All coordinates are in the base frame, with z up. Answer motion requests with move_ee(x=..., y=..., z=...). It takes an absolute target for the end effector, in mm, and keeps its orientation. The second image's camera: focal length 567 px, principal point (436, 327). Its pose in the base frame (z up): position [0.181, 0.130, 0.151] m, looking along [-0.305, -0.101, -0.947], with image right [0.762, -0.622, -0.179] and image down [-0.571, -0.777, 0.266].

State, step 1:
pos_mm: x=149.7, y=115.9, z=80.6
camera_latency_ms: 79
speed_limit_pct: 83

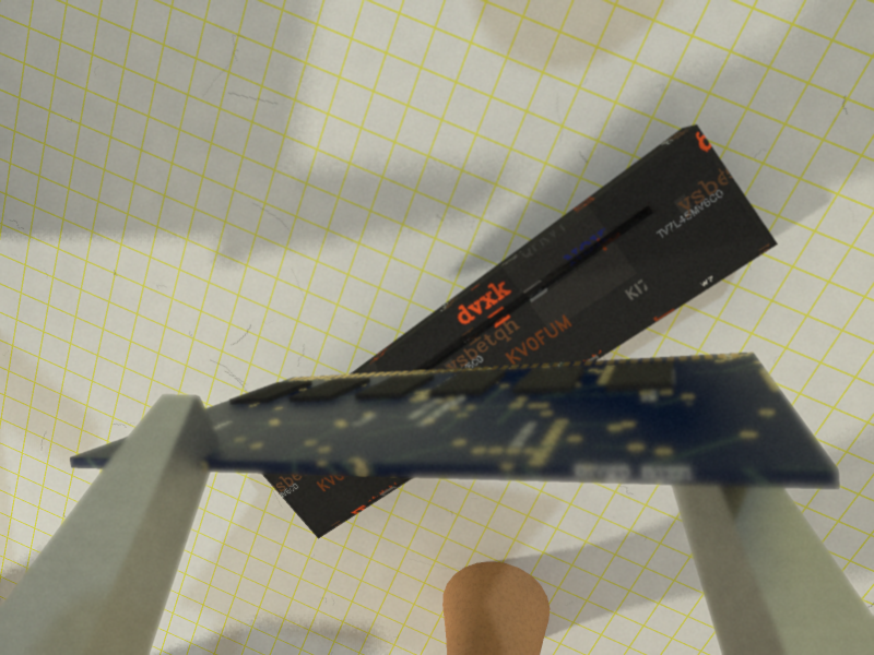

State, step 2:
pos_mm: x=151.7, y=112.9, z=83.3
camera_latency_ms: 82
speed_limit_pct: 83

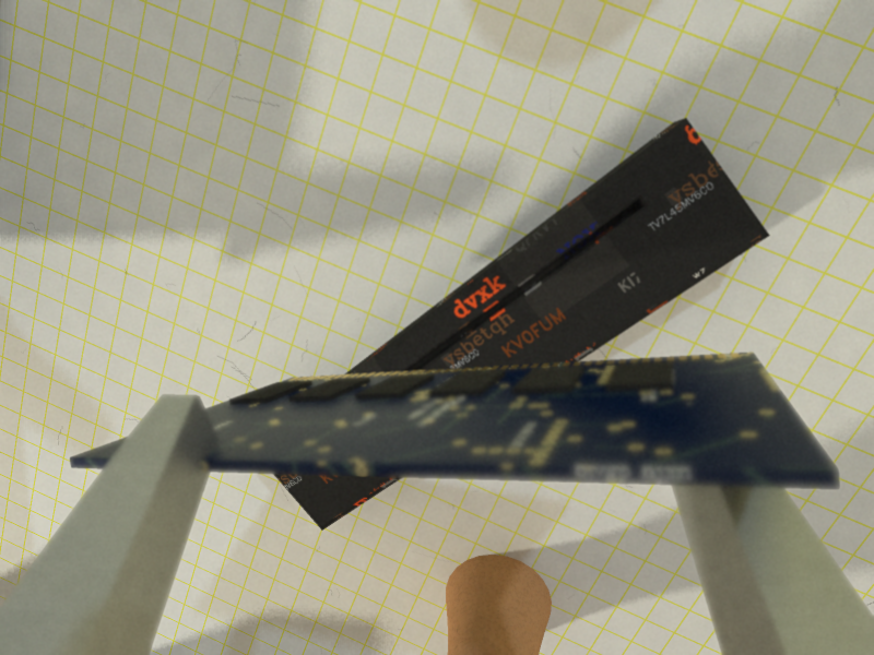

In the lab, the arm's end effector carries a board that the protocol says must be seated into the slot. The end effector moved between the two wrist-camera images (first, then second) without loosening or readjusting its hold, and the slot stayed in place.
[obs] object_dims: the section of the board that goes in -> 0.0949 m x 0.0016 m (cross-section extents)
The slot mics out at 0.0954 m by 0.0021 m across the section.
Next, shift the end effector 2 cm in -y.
move_ee(x=151.7, y=92.9, z=83.3)
